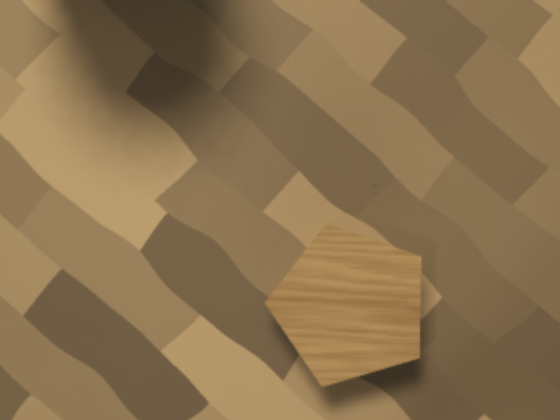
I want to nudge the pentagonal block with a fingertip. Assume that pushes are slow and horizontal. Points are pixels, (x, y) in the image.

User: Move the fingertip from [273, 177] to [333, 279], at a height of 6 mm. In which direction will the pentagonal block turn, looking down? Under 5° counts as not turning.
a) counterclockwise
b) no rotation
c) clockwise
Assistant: b
